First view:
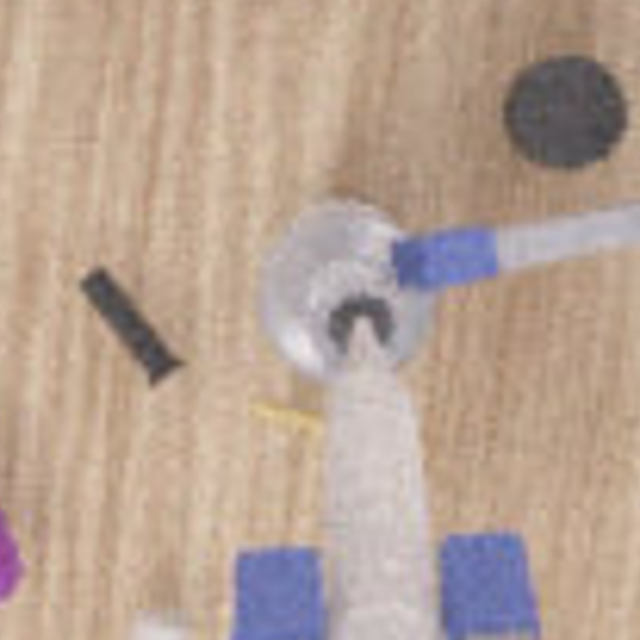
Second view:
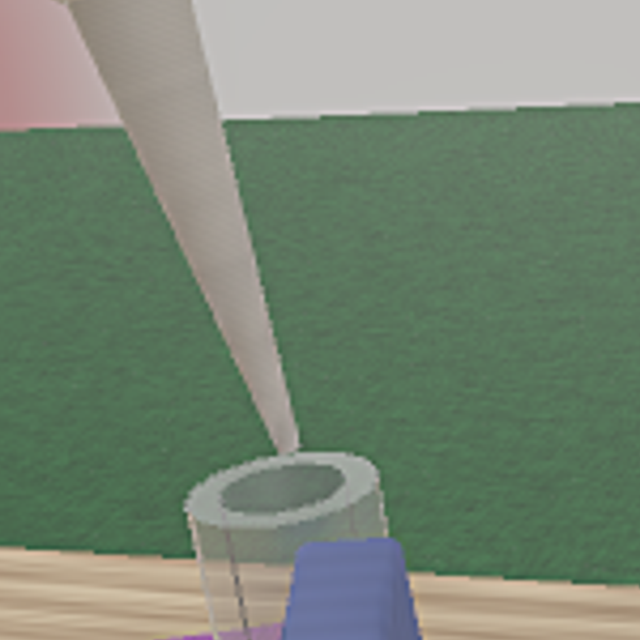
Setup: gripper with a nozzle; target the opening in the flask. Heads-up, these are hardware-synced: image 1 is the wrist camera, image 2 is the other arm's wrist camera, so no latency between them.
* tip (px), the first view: (361, 321)
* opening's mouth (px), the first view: (361, 326)
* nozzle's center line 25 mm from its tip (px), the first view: (365, 365)
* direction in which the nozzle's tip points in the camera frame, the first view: [0.05, -0.45, 0.89]
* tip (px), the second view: (289, 450)
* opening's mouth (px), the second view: (282, 488)
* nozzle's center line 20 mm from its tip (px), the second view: (219, 252)
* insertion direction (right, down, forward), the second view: [0.11, 0.91, 0.40]
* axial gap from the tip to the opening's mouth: 3.9 mm
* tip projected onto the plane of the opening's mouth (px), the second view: (296, 487)
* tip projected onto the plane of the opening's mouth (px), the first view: (360, 318)
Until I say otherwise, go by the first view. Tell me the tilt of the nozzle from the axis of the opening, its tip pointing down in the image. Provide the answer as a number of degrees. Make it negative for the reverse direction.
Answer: -11
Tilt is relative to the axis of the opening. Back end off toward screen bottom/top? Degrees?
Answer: Toward screen bottom, 11°
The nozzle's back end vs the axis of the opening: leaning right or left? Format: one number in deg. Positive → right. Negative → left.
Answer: -2
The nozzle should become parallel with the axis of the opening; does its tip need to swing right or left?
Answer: left
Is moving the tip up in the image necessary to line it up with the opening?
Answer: no
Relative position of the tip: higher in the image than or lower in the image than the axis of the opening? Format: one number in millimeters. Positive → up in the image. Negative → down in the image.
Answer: 1.5
